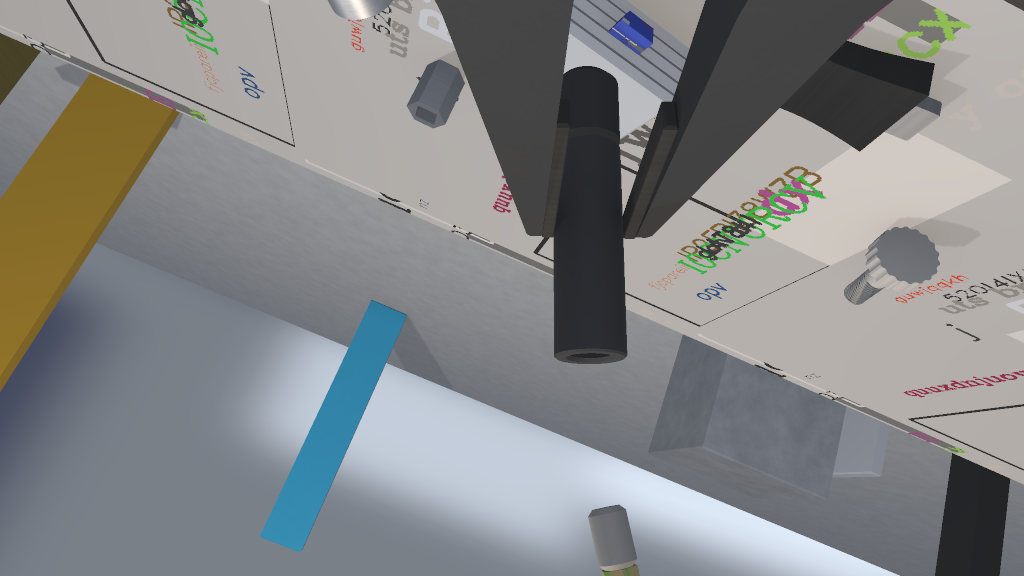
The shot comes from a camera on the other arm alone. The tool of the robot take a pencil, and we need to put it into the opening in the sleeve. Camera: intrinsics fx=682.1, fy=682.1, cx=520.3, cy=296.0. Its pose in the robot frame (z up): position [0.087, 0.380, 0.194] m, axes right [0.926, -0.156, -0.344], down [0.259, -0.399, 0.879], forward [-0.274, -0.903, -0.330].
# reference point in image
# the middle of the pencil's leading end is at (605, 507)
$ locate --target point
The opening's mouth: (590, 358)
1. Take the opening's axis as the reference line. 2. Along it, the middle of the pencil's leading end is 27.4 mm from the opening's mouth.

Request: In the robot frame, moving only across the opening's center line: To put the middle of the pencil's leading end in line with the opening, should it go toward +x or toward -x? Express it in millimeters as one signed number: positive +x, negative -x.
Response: -1.7

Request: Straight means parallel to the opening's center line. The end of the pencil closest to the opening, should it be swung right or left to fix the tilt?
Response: It should be swung right.

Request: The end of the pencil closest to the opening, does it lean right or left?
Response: It leans left.

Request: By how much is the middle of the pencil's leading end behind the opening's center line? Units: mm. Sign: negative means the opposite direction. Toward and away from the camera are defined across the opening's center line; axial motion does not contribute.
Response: 5.3

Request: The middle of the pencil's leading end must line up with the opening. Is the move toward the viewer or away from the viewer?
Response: Toward

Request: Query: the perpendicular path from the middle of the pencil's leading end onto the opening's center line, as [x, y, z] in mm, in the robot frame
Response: [-1.7, 5.3, 1.3]

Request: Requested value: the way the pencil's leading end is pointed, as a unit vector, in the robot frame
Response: [-0.50, 0.16, -0.85]

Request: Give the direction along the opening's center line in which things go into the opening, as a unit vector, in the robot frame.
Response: [-0.32, 0.13, -0.94]

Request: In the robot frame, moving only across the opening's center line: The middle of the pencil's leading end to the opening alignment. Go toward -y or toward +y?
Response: +y

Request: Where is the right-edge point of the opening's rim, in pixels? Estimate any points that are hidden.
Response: (611, 357)

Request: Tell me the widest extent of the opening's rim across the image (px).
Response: 42

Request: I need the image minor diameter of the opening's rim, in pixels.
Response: 8

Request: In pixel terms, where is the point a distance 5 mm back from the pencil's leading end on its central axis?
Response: (611, 535)

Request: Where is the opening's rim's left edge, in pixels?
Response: (569, 358)

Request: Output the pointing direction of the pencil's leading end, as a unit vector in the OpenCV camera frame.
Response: [-0.19, -0.94, 0.28]

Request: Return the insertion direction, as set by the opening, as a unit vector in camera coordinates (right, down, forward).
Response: [0.01, -0.96, 0.27]

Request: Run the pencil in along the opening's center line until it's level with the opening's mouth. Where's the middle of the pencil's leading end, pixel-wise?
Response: (602, 362)

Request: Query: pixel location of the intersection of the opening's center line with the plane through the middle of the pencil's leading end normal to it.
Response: (593, 507)

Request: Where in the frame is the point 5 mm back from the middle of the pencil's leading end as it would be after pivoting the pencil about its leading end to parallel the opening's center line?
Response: (606, 535)

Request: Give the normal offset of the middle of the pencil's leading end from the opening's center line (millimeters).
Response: 5.7
